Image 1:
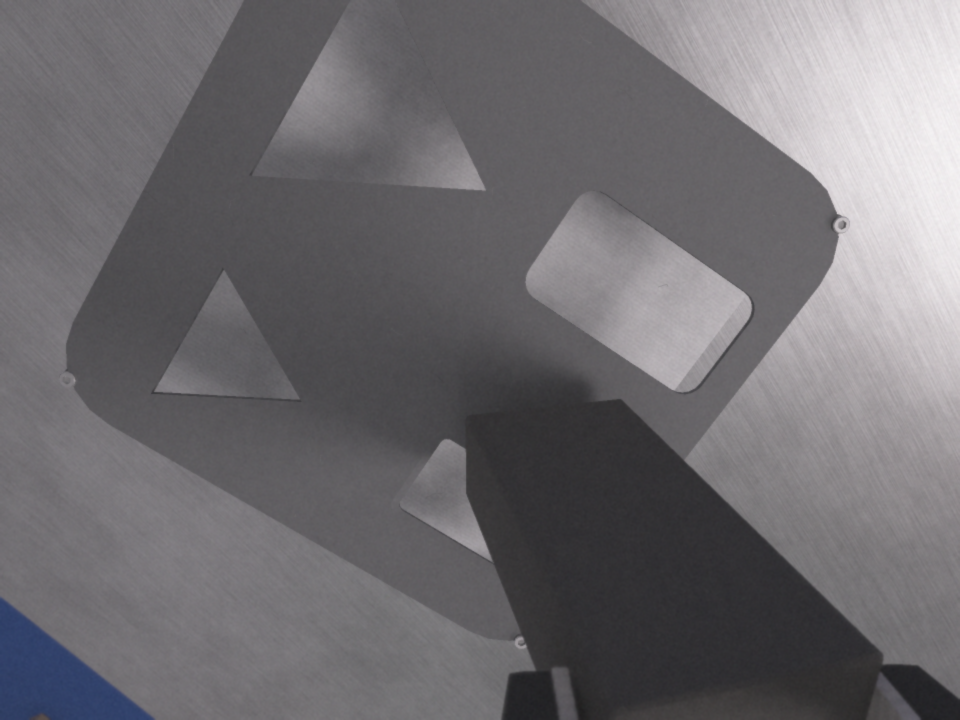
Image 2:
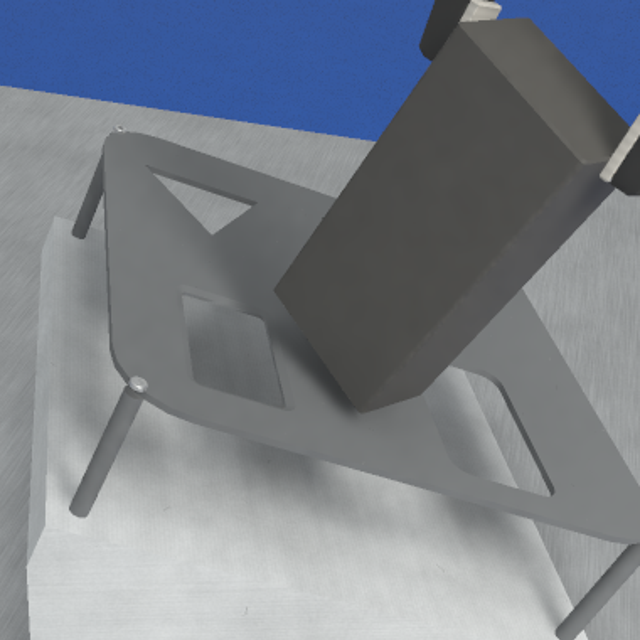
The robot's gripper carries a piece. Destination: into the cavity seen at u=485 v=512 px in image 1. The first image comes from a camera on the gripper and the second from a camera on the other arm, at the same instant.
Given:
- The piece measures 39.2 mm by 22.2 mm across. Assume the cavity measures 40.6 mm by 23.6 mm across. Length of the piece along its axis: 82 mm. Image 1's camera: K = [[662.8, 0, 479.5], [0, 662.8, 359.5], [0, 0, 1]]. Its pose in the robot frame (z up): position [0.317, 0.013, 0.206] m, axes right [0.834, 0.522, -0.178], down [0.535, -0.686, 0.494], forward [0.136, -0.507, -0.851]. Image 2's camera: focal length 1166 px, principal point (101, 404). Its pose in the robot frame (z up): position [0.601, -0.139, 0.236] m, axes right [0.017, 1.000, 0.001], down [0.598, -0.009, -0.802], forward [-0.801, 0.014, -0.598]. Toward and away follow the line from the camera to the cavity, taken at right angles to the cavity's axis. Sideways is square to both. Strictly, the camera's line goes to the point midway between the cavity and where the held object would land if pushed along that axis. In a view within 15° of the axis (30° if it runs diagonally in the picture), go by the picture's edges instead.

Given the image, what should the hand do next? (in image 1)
Tilt the piece's tail end 11° left and 10° to the near side, pivoting on its tip. Roll it 35° clockwise, as seen from its tail end. Move the piece 17.2 mm left and 19.7 mm to the far side. Then guide it straight in.
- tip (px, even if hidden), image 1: (544, 446)
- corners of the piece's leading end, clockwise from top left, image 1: (467, 416), (620, 399), (613, 474), (467, 494)
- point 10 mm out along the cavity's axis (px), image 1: (486, 531)
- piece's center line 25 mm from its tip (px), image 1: (582, 504)
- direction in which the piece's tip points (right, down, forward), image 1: [-0.23, -0.36, 0.90]
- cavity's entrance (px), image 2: (233, 344)
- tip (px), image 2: (346, 342)
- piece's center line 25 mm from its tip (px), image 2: (400, 276)
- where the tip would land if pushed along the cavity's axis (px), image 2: (328, 372)
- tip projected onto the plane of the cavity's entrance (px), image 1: (540, 433)
